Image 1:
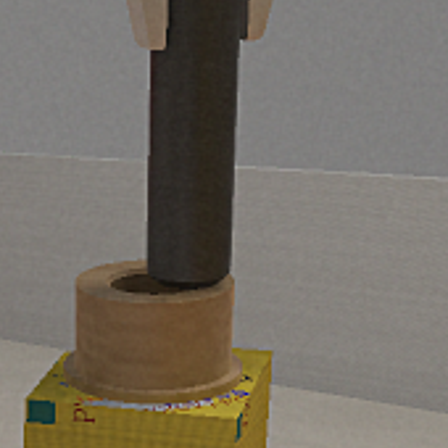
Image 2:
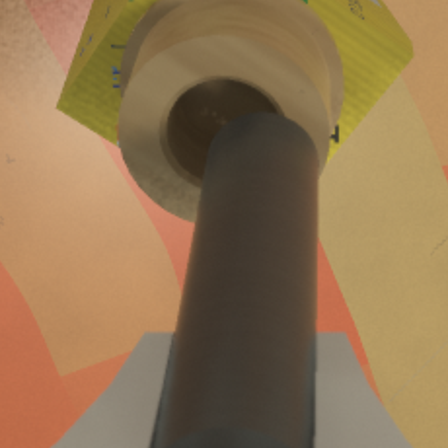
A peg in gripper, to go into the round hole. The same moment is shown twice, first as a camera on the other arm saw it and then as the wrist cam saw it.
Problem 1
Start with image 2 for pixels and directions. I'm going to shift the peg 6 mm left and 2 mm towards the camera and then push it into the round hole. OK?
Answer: Yes. It's already straight, so go ahead.
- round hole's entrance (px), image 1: (153,280)
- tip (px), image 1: (187,281)
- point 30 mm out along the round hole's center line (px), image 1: (157,116)
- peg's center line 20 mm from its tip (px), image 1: (191,172)
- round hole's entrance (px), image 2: (224,135)
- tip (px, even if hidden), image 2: (263,156)
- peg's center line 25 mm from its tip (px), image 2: (254,251)
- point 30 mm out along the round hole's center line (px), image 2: (205,250)
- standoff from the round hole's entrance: 0 mm
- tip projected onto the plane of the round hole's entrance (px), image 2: (263,156)
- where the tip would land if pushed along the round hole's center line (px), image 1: (187,281)

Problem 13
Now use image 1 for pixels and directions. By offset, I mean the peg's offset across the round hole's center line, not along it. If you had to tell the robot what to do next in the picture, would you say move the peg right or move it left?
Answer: I'd say move it left.

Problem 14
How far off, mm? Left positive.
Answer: -6 mm
